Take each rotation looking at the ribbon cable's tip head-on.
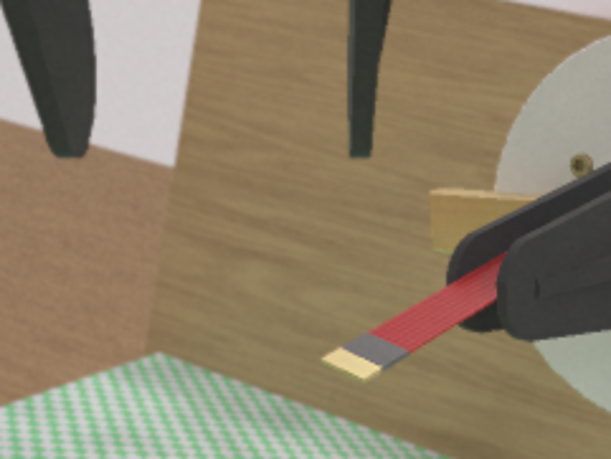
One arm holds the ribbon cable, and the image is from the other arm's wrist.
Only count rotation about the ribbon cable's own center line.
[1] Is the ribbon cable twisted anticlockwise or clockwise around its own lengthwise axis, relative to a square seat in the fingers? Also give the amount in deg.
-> clockwise, 11.8 degrees
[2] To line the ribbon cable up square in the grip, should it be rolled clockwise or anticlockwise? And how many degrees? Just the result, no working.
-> anticlockwise, 11.8 degrees
